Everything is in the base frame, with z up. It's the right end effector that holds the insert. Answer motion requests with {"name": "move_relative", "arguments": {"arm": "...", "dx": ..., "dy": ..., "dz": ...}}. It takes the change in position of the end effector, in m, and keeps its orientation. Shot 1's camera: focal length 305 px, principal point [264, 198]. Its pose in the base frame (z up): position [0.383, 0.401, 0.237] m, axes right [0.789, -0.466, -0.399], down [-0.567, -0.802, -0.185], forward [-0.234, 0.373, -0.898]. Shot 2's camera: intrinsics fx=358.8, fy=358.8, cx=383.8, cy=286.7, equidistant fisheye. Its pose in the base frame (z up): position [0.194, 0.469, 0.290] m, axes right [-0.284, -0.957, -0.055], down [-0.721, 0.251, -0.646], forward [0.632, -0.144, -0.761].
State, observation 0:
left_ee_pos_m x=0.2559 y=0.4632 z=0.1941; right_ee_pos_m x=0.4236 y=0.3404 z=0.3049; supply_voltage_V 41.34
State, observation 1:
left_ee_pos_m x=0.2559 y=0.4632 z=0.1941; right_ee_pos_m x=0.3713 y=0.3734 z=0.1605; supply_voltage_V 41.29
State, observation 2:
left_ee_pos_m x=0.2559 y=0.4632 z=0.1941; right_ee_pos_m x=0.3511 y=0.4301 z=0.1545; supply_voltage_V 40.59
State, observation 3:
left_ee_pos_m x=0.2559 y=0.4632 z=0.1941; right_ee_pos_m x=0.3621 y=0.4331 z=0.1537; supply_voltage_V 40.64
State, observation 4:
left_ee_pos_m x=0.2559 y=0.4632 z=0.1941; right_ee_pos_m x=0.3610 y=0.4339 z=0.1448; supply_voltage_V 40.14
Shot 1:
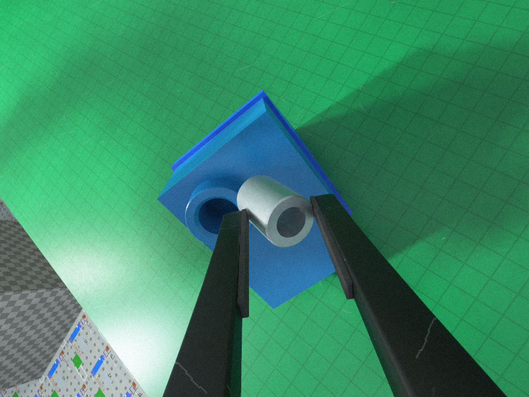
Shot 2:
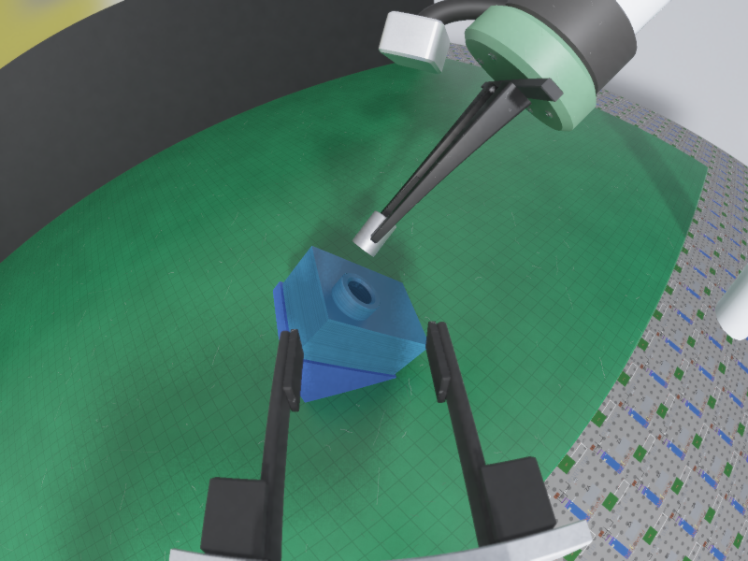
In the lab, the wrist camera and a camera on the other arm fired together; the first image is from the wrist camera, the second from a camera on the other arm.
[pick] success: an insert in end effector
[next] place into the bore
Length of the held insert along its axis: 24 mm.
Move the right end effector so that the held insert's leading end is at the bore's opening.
{"name": "move_relative", "arguments": {"arm": "right", "dx": -0.0230, "dy": 0.0076, "dz": -0.0112}}

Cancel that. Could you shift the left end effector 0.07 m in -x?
{"name": "move_relative", "arguments": {"arm": "left", "dx": -0.0700, "dy": 0.0000, "dz": 0.0000}}
